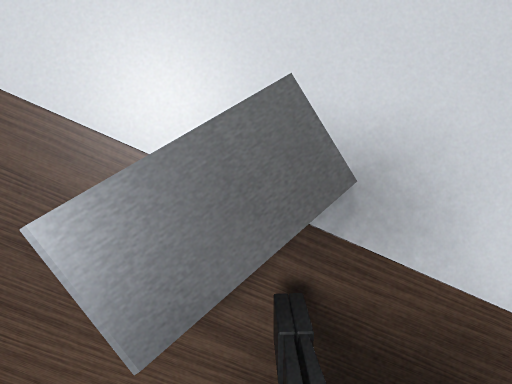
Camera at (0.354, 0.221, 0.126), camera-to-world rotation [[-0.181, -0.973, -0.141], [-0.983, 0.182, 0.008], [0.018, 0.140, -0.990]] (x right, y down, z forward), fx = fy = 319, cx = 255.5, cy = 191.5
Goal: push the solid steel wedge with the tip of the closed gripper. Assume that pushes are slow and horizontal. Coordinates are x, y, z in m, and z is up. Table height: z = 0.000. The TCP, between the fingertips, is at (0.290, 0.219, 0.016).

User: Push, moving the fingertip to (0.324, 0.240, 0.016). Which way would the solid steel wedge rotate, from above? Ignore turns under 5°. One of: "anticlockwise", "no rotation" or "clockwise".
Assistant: no rotation

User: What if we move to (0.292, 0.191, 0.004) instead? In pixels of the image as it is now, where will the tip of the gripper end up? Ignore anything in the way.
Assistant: (351, 284)
